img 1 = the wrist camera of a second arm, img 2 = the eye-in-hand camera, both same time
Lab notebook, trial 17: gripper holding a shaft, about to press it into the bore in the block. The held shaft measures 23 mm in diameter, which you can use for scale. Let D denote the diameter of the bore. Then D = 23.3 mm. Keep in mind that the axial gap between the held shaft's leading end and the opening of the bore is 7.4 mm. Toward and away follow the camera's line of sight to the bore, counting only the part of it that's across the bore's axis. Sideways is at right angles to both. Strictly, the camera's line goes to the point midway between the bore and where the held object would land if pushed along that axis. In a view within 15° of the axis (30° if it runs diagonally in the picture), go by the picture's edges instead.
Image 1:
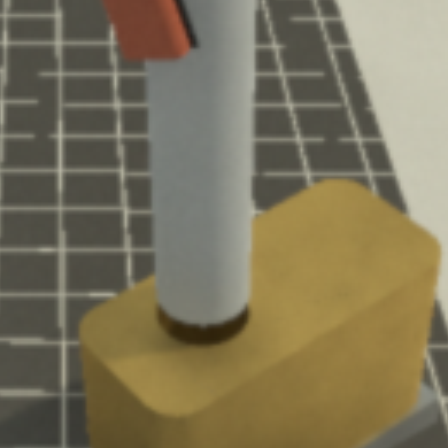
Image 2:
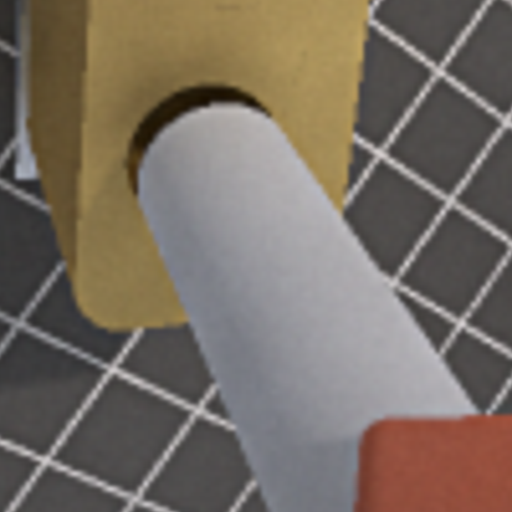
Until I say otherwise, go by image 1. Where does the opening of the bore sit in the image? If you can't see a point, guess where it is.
(202, 311)
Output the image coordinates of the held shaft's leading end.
(202, 291)
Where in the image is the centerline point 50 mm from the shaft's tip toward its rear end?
(200, 133)
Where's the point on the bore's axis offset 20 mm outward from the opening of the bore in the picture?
(202, 254)
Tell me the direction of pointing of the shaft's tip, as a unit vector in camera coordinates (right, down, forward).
[0.11, 0.73, 0.68]
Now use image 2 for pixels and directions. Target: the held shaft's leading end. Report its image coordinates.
(216, 175)
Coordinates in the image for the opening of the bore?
(204, 154)
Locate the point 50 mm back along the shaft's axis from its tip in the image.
(328, 378)
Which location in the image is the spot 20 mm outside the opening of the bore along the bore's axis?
(239, 217)
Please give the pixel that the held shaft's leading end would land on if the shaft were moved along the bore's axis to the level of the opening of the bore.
(203, 154)
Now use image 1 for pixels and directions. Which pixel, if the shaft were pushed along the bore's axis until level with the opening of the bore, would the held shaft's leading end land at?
(202, 311)
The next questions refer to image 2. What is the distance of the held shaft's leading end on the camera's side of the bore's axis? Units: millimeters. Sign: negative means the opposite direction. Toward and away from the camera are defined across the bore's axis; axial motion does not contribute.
0
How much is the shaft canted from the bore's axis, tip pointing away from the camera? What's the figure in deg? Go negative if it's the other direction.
0
